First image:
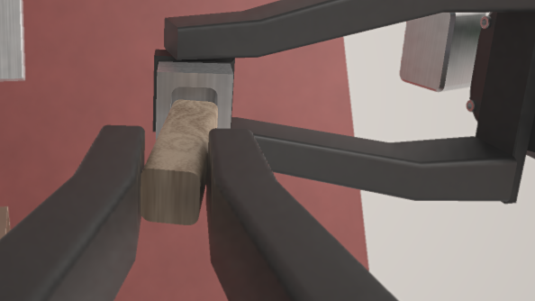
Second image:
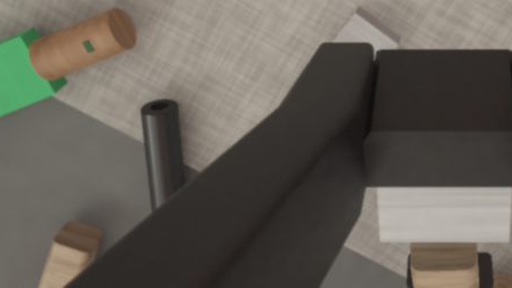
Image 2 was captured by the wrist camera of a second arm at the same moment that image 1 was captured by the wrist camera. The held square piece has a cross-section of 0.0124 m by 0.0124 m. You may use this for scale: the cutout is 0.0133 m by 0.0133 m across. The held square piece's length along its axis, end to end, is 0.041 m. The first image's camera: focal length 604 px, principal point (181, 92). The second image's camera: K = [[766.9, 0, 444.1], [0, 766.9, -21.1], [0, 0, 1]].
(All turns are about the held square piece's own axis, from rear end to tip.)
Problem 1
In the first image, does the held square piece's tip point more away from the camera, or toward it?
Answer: Away
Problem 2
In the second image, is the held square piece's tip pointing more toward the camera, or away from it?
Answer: Toward
